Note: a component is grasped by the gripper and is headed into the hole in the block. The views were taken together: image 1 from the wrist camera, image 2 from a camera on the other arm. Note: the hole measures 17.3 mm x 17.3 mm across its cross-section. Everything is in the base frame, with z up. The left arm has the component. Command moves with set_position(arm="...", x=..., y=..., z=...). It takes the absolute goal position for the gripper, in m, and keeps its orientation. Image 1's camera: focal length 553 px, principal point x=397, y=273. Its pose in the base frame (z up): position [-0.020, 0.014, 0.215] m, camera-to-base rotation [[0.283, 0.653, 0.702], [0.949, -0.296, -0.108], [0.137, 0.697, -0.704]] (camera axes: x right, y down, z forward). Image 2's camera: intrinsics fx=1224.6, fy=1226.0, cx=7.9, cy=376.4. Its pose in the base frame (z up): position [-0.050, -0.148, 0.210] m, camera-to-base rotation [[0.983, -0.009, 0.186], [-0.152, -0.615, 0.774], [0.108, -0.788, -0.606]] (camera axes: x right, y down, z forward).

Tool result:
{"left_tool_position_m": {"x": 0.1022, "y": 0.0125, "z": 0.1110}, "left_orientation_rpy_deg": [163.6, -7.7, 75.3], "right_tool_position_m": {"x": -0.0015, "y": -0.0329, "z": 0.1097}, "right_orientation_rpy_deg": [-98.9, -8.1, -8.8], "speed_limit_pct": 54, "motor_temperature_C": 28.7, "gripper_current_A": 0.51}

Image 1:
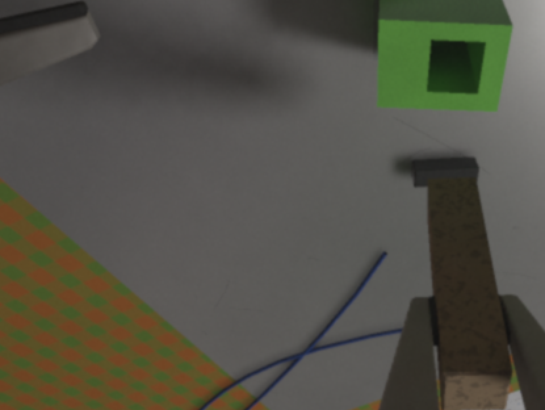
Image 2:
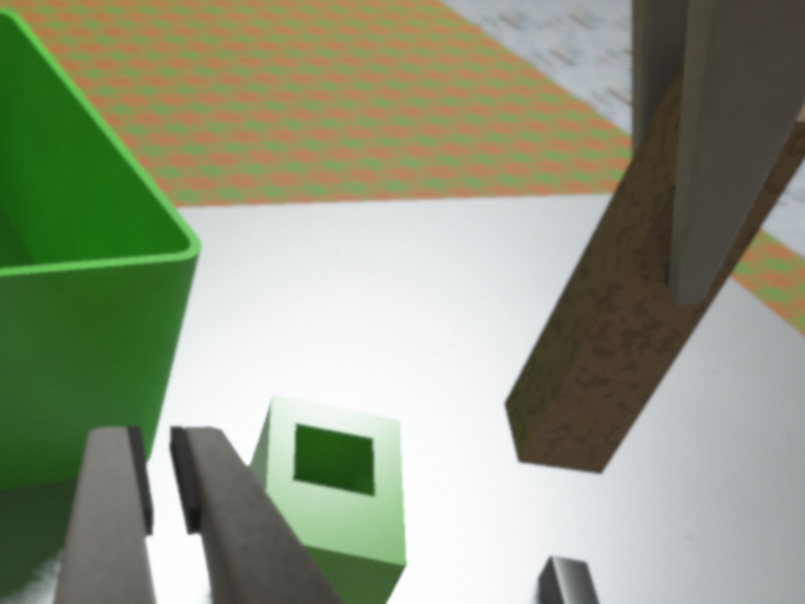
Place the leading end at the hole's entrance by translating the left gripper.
set_position(arm="left", x=0.0650, y=0.0257, z=0.0953)
